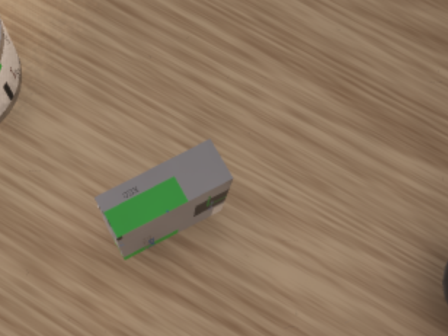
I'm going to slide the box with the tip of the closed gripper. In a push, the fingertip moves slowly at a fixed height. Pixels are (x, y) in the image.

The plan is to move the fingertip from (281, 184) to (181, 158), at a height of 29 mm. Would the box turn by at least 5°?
Yes.

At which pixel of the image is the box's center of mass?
(163, 204)

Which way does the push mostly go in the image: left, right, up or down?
left
